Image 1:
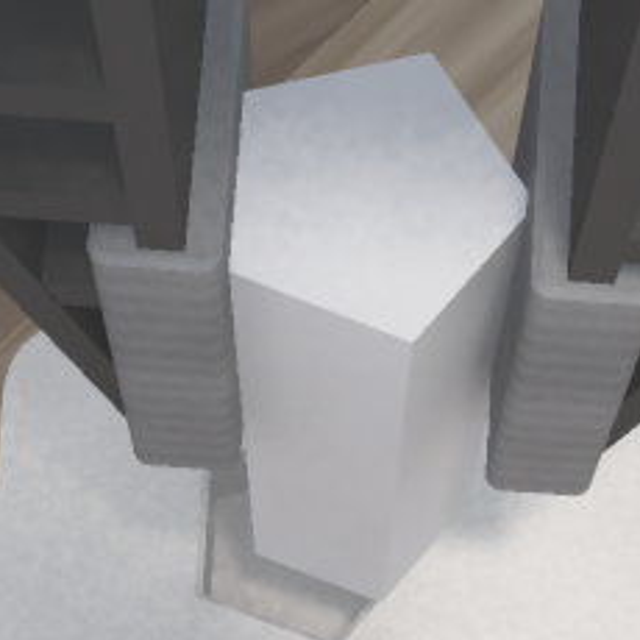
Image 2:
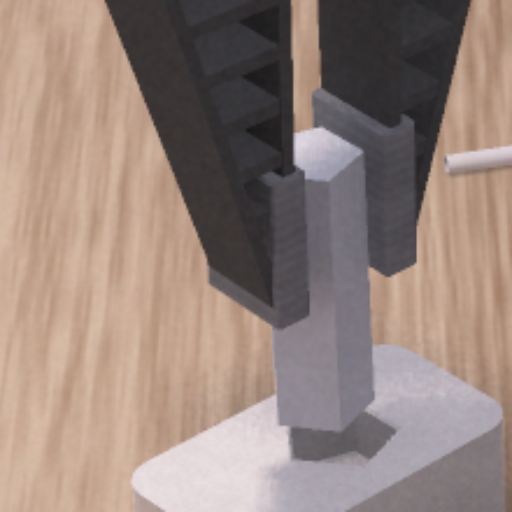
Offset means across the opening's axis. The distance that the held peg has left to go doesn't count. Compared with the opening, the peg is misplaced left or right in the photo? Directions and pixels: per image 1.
Right
